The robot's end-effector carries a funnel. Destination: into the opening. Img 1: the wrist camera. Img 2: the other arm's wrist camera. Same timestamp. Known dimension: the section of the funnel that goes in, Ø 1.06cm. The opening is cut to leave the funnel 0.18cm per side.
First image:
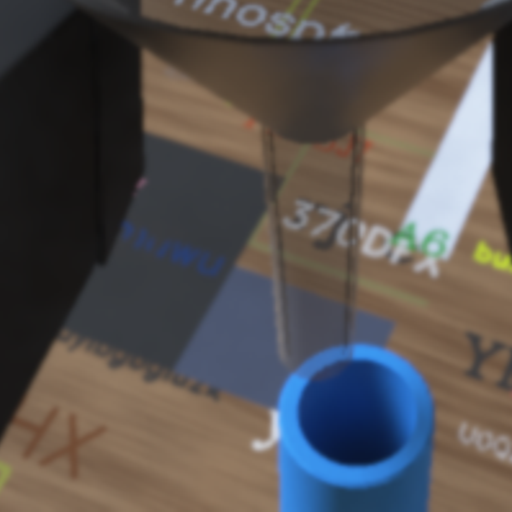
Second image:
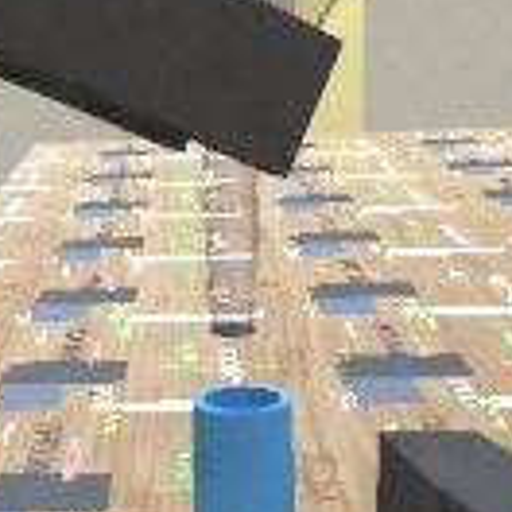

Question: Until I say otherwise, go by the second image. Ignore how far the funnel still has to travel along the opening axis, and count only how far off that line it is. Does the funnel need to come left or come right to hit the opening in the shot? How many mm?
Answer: Right, 1.5 mm
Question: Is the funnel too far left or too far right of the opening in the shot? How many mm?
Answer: Left, 1.5 mm
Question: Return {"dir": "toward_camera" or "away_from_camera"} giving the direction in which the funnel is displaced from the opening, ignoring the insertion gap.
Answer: {"dir": "away_from_camera"}
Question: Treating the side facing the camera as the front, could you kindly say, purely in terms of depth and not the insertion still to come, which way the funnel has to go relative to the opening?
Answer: Toward the front
